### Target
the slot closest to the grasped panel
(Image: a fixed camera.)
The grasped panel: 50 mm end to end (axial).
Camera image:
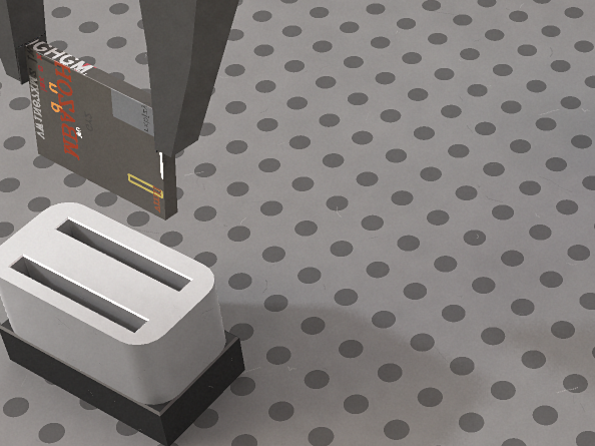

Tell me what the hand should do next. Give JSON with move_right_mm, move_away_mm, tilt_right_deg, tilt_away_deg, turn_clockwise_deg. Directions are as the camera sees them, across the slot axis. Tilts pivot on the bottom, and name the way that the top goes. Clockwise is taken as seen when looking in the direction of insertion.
{"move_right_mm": -1.0, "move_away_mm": -0.8, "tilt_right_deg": -7, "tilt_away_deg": -4, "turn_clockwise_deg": -1}
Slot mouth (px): (122, 253)
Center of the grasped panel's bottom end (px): (106, 183)
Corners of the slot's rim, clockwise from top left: (55, 228), (68, 217), (191, 279), (179, 290)
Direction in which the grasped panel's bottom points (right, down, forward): [-0.12, 0.73, 0.67]
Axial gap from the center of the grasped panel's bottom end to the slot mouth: 38.2 mm
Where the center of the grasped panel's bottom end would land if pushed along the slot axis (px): (124, 251)
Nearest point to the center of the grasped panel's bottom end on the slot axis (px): (104, 184)
